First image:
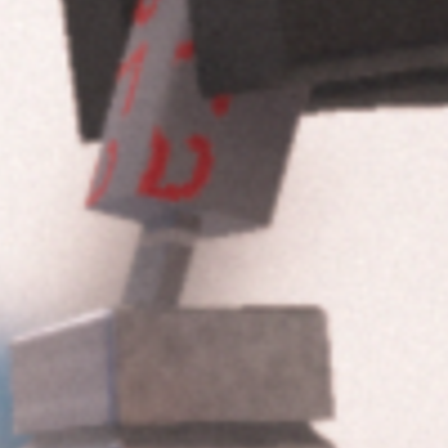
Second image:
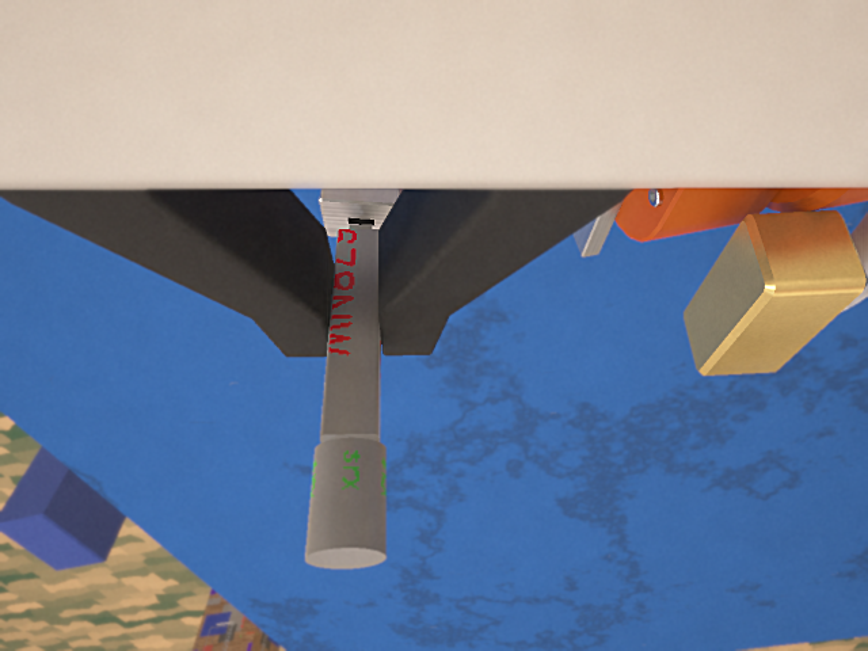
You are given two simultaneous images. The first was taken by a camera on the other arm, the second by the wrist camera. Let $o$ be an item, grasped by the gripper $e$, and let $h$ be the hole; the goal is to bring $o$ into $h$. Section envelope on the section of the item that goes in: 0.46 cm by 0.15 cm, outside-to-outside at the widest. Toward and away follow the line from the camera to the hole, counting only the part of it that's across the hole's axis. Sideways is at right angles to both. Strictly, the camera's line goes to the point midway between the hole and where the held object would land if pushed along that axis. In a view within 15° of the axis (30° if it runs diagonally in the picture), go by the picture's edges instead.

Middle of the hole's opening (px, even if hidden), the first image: (154, 322)
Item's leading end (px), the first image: (148, 304)
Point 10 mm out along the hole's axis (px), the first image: (144, 164)
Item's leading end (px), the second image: (361, 227)
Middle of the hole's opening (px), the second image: (361, 221)
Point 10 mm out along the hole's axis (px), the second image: (355, 264)
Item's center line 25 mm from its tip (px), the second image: (356, 319)
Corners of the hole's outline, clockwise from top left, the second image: (347, 217), (374, 219), (374, 225), (348, 224)
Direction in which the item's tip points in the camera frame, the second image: [-0.05, -0.73, 0.68]
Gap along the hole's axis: 1 mm
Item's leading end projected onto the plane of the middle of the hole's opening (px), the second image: (361, 222)
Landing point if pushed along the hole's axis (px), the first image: (149, 322)
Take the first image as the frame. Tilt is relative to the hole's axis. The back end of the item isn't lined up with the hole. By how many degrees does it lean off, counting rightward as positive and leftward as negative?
+17°
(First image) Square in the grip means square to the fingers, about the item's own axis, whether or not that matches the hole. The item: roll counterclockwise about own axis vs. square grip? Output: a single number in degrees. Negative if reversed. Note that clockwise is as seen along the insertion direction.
0
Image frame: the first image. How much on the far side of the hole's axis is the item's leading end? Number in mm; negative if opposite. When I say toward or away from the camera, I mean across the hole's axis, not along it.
0
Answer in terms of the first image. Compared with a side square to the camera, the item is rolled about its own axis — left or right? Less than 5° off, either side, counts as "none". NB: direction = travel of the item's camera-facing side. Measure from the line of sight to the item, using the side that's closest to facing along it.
Right
